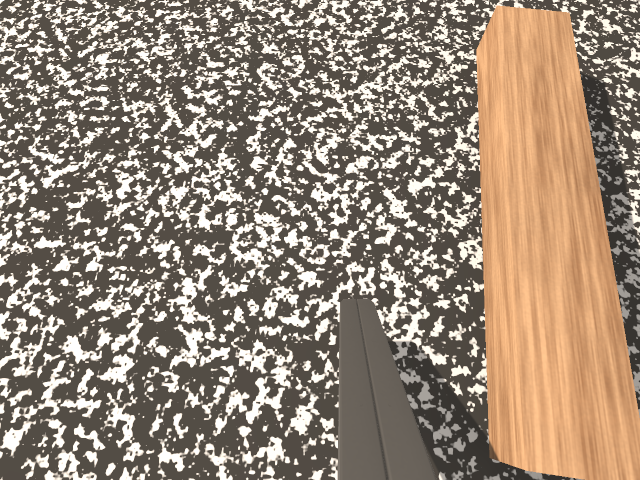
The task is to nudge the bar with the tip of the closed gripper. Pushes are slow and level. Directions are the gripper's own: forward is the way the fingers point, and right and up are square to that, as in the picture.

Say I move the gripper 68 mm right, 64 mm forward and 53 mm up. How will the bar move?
It slides, and turns clockwise by about 15° (seen from above).

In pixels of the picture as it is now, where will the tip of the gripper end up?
[543, 70]

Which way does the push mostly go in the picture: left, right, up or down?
up

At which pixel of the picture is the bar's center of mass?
[535, 199]

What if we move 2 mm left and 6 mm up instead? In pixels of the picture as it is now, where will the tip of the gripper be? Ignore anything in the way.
[351, 284]

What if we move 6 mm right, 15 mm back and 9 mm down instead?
[384, 373]

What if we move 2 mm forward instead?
[355, 299]

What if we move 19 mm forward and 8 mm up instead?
[351, 244]

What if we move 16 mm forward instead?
[351, 271]
